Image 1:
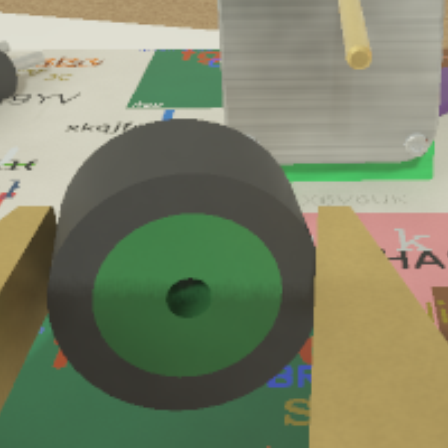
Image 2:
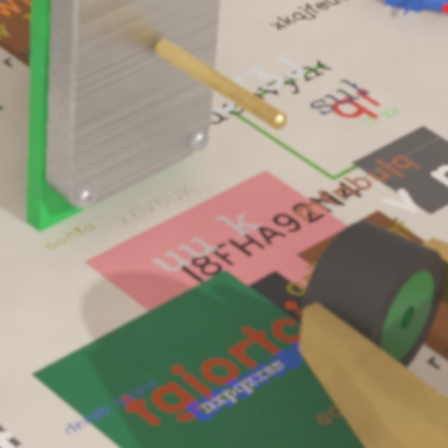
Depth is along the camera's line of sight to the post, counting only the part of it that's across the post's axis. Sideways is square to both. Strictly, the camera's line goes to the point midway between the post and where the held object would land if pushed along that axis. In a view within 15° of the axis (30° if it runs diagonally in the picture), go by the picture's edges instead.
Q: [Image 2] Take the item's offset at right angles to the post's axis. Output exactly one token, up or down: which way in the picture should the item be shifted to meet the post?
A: up

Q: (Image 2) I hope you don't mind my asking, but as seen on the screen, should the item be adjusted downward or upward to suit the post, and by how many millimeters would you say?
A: Upward, 26.0 mm

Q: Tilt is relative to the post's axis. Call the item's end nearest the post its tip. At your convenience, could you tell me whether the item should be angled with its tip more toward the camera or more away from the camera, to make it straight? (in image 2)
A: Away

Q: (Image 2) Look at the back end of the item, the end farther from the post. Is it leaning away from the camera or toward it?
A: Away

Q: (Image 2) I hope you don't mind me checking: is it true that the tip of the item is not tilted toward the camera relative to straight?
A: No

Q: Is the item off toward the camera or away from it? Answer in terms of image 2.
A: toward

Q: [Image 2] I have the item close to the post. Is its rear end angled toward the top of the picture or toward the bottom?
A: Top

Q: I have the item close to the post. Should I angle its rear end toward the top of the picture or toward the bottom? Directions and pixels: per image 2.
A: Bottom
